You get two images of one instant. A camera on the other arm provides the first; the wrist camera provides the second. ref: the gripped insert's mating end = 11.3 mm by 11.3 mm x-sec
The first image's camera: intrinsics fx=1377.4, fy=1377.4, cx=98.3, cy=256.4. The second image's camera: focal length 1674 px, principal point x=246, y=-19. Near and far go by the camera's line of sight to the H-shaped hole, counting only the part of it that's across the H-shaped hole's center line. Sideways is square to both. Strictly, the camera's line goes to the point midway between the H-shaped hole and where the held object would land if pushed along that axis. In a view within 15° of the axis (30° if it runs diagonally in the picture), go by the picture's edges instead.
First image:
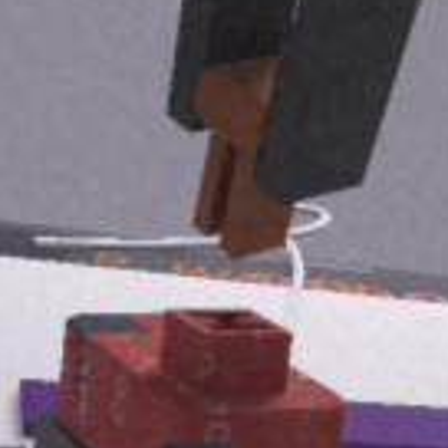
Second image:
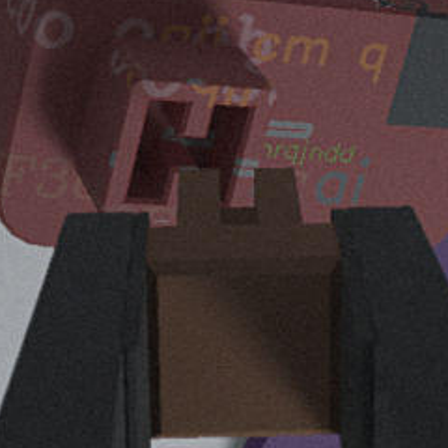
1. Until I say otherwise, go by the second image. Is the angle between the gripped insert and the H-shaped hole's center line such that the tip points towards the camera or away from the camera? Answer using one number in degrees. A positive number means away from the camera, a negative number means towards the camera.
19
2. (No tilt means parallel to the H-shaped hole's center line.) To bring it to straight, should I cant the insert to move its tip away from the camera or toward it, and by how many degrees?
Tip toward the camera, 19°
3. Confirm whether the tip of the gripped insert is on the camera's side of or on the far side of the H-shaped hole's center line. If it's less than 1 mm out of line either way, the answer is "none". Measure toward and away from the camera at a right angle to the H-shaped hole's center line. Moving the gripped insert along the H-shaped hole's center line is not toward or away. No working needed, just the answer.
none
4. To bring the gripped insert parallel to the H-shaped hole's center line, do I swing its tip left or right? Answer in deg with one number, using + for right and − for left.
-11
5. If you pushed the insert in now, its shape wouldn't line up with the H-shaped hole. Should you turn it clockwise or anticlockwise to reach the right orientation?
Turn it clockwise.
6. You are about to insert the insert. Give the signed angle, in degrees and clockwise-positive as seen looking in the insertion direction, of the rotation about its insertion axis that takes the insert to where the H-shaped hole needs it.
+13°
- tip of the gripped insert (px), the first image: x=238, y=235
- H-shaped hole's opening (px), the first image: x=228, y=320
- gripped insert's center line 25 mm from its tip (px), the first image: x=267, y=104
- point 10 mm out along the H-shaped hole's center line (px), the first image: x=235, y=263
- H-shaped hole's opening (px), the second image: x=189, y=153
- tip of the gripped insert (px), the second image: x=236, y=223
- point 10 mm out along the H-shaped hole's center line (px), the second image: x=220, y=199
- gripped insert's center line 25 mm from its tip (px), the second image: x=243, y=331
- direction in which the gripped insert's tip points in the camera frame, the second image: [-0.03, -0.22, 0.97]
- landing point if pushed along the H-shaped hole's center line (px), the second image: x=189, y=153
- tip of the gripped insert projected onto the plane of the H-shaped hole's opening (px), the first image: x=228, y=320
